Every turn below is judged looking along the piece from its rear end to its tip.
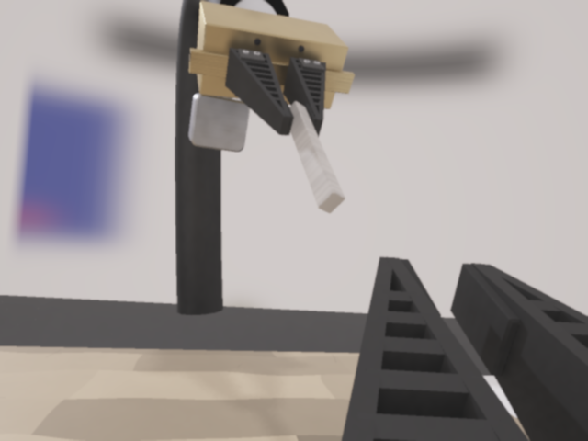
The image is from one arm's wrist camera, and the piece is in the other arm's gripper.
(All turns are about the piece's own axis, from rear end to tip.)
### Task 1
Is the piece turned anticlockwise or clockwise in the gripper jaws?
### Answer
Anticlockwise

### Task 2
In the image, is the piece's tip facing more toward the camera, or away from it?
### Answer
Toward

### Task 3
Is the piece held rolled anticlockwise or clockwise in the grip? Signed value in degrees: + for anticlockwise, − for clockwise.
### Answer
+26
